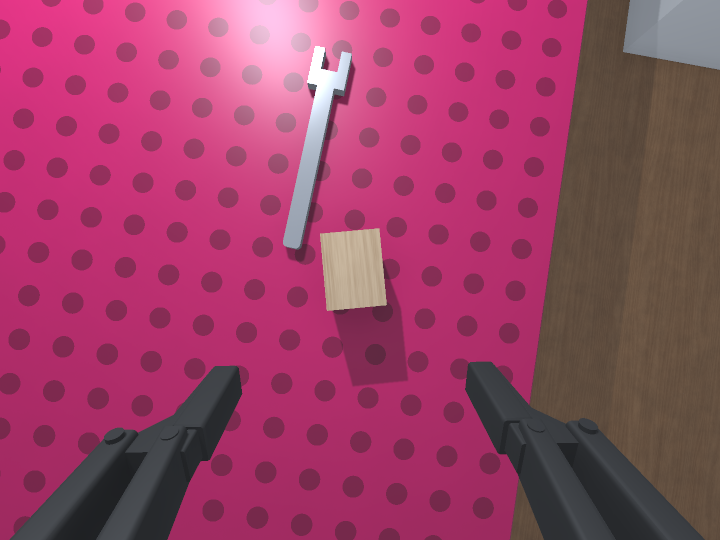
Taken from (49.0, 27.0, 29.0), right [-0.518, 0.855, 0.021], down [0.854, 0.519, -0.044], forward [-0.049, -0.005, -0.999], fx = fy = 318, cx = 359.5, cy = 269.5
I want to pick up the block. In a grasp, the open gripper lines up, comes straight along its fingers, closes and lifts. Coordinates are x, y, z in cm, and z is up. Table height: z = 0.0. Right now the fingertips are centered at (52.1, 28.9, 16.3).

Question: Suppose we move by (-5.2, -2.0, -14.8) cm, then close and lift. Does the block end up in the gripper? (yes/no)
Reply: yes

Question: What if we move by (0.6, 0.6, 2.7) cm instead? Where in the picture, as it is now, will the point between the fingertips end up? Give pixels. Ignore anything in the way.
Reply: (360, 432)

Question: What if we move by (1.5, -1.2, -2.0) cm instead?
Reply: (315, 379)

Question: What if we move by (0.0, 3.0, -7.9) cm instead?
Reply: (394, 366)

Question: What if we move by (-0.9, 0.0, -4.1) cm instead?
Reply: (363, 340)
